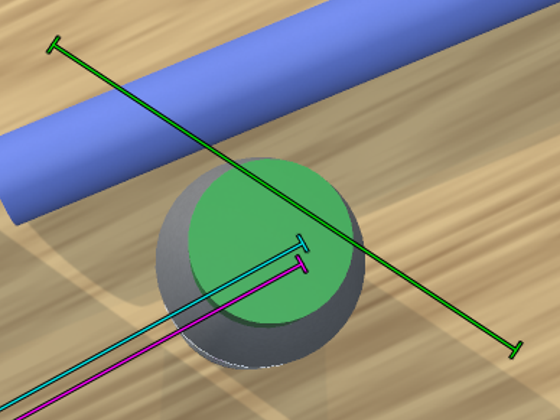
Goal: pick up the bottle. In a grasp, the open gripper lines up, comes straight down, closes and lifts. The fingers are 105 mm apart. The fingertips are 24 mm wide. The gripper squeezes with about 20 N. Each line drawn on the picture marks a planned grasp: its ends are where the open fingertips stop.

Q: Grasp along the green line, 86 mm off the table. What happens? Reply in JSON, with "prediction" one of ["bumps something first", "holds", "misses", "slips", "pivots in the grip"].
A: {"prediction": "holds"}
